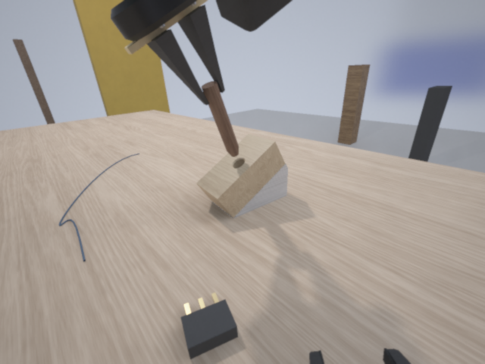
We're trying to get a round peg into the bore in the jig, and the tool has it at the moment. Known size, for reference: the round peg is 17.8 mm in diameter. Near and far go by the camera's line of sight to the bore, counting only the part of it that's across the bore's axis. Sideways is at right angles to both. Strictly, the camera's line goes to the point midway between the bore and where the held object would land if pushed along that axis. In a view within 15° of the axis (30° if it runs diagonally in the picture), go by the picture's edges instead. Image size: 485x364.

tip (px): [234, 154]
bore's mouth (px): [238, 162]
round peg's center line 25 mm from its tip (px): [229, 139]
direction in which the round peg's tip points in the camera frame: [0.27, 0.69, 0.67]
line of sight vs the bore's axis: 56°
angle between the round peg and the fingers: 9°
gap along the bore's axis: 12 mm

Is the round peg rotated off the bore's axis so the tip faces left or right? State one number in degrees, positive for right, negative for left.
-10

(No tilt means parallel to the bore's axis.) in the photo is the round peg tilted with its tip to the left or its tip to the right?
left

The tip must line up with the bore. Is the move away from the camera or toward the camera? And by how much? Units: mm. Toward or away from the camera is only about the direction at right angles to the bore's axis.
Hard to tell from this view: somewhere between 11 mm toward and 0 mm. I'd look again from closer, or from another side.
